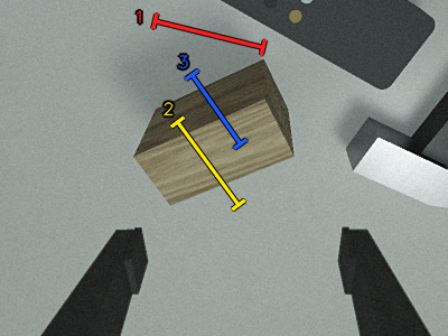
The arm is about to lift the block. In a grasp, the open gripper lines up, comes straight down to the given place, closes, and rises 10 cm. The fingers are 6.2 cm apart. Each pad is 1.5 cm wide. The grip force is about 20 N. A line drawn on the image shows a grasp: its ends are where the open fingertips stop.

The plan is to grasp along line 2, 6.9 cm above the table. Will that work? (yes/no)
no
